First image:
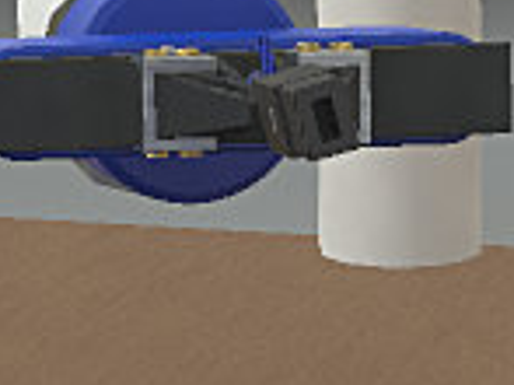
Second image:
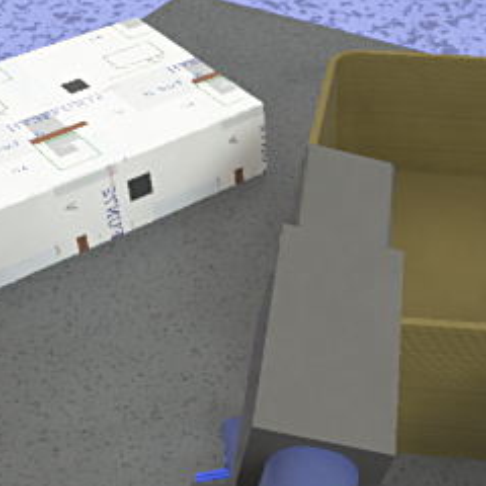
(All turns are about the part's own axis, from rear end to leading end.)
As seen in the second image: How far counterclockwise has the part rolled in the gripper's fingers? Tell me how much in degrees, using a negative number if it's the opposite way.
-14.3

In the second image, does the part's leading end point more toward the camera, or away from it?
away
